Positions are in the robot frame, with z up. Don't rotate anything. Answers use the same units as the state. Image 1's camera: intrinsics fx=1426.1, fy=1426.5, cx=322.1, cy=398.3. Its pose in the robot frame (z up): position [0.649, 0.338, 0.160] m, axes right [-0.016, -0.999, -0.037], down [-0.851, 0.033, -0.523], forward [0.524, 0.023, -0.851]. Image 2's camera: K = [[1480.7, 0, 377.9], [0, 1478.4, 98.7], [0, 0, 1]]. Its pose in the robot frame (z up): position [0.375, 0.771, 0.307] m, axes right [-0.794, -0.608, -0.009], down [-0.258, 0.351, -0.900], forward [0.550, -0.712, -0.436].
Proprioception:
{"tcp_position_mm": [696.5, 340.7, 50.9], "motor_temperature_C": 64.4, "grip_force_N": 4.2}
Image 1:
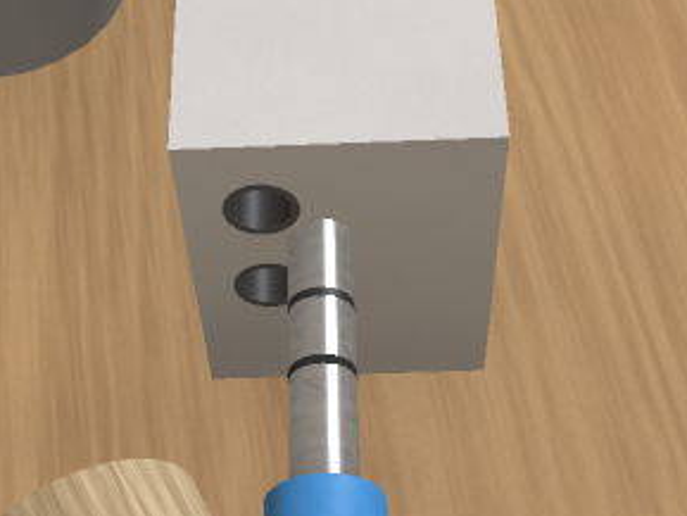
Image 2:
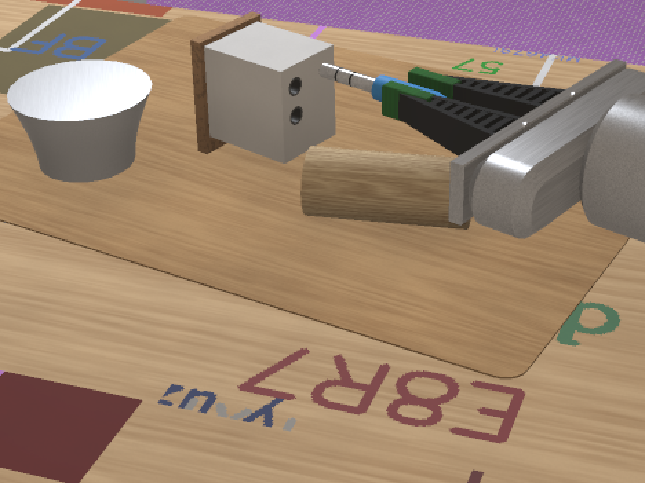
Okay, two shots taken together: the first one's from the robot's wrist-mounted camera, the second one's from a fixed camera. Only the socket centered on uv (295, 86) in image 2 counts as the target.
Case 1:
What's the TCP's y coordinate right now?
340.7 mm
